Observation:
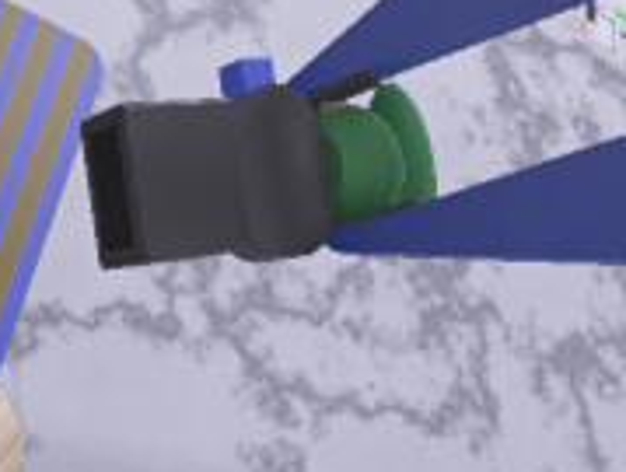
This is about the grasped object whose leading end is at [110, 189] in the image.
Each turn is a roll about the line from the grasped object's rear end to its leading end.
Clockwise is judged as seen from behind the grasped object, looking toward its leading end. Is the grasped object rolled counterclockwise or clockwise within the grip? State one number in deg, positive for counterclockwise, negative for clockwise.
12
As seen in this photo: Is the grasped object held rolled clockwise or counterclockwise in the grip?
clockwise
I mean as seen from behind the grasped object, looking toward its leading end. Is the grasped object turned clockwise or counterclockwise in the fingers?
counterclockwise
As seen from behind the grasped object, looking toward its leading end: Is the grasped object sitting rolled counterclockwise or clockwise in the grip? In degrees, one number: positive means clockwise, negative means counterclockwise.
-12
